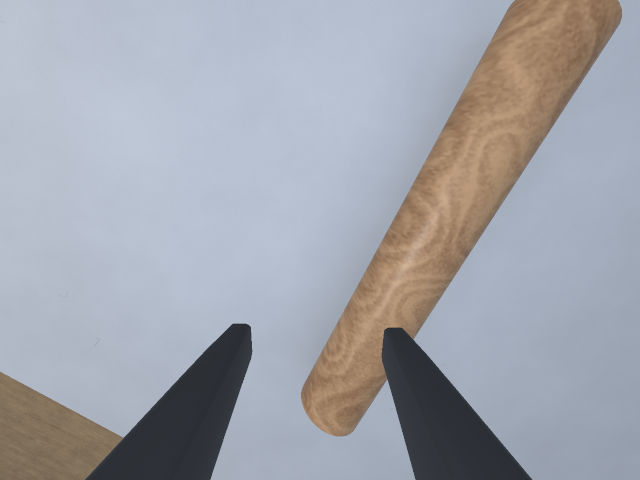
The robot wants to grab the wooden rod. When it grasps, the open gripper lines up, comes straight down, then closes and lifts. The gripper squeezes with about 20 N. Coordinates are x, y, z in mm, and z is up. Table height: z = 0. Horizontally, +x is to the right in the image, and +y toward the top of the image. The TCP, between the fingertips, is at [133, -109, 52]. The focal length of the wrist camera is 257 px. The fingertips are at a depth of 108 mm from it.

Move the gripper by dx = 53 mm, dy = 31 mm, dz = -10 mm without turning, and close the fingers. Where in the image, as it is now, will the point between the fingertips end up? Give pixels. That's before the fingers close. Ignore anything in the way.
[443, 264]

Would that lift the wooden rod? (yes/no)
no
